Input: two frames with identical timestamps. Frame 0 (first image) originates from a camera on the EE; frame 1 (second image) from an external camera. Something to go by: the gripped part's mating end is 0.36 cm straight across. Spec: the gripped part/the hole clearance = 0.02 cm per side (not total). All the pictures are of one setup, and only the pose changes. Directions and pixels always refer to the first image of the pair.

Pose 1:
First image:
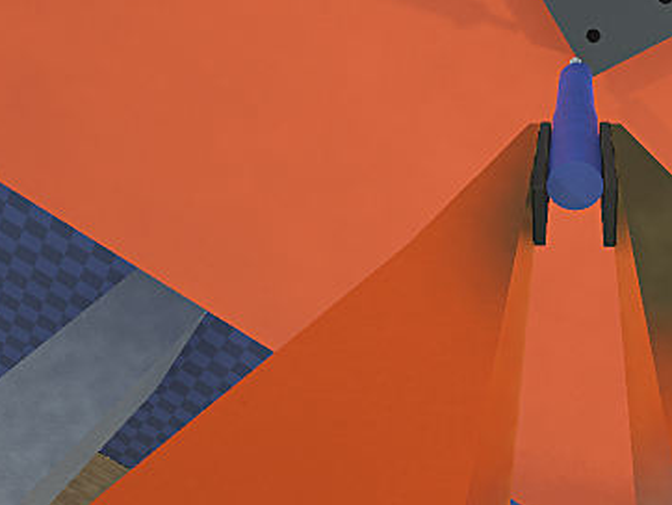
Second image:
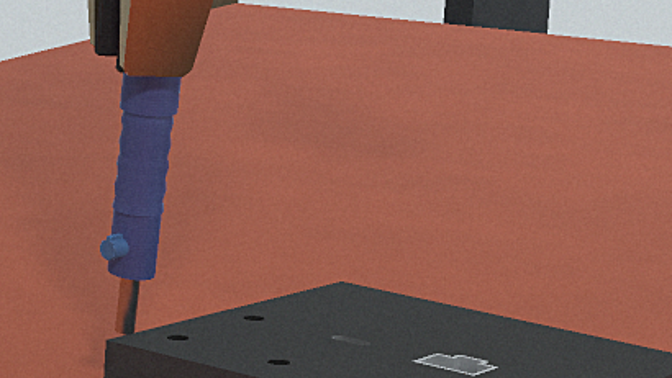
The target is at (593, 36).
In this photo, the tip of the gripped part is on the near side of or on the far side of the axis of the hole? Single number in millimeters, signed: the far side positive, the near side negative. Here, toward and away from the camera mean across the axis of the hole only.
9.4
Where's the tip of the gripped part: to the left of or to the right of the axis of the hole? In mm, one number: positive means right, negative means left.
-2.6
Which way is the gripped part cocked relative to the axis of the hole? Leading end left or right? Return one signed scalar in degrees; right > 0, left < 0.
-5
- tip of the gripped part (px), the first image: (575, 63)
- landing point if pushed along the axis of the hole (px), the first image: (575, 62)
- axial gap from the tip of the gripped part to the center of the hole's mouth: 0.3 mm

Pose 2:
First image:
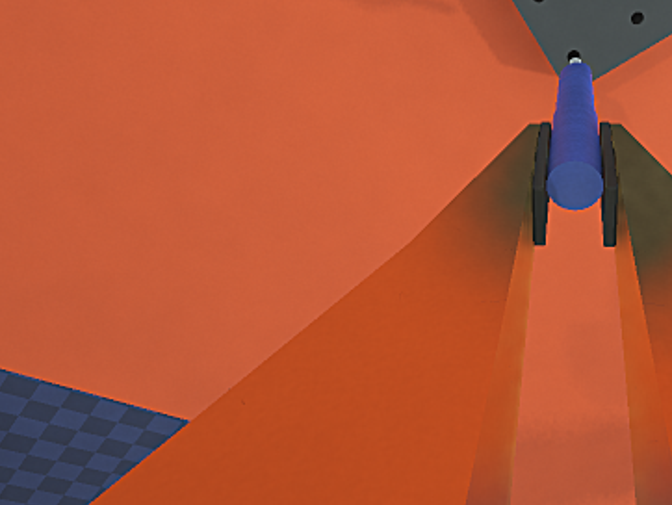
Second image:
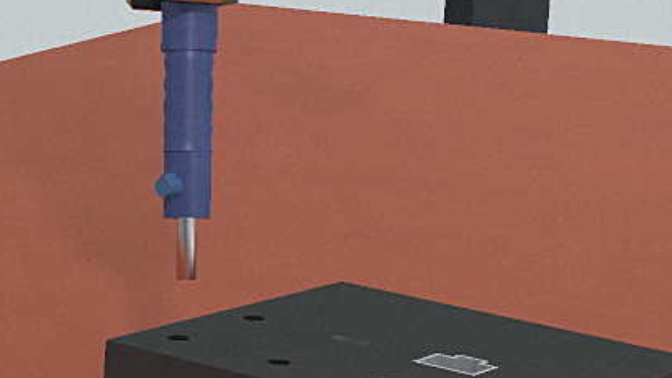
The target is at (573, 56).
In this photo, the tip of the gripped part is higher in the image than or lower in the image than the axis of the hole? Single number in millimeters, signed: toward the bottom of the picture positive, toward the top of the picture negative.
-1.6
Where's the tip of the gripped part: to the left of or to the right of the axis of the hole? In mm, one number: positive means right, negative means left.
-1.9
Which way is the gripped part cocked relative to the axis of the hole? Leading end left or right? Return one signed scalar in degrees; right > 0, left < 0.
13
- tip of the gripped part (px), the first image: (575, 63)
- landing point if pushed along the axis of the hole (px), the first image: (568, 52)
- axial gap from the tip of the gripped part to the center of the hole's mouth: 10.3 mm
